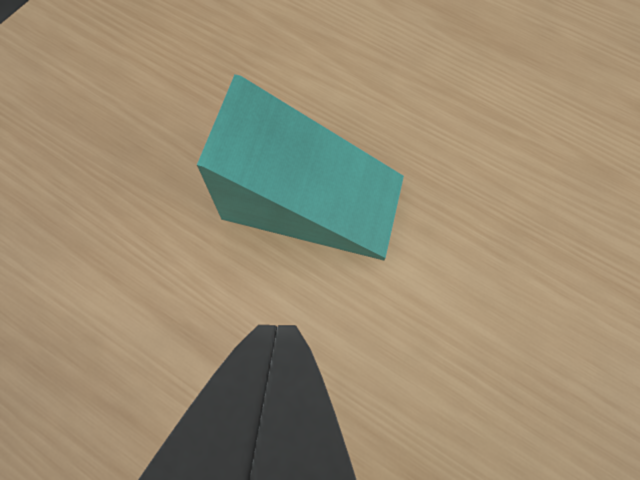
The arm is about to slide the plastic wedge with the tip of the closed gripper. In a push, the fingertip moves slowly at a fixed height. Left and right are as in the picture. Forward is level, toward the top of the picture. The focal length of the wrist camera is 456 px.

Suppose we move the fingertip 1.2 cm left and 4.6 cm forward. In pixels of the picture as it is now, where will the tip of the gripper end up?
[245, 192]

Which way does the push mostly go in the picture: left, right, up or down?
up

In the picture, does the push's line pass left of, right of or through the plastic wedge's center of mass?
Left of it

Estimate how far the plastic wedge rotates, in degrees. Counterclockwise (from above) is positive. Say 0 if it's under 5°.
-15

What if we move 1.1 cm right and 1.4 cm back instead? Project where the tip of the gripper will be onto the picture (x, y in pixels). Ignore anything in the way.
[314, 386]

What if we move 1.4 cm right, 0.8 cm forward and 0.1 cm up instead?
[325, 308]

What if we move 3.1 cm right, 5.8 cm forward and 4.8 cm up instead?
[405, 52]
